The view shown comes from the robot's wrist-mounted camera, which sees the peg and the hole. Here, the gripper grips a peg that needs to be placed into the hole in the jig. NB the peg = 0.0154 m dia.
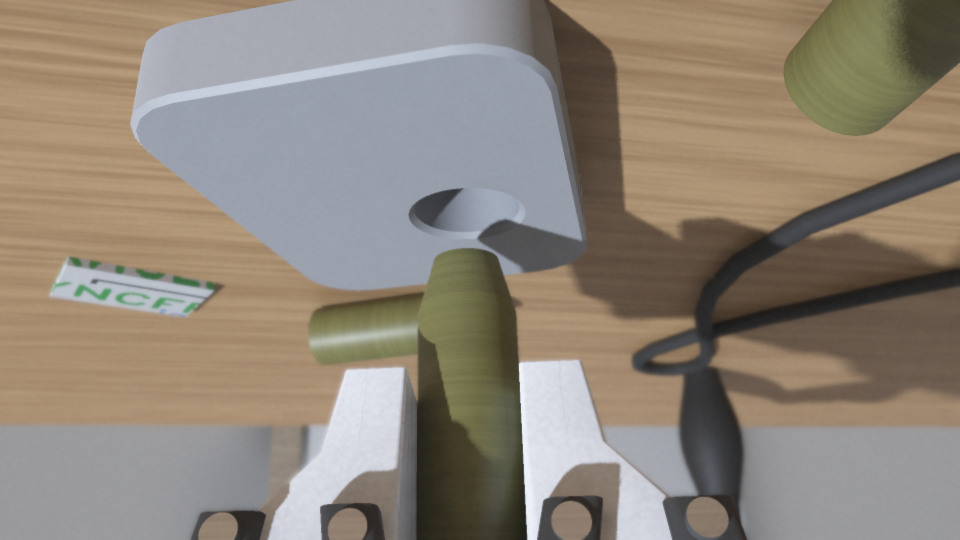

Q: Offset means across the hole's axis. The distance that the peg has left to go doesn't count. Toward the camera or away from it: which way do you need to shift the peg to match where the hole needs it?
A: Toward

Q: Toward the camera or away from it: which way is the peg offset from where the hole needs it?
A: Away
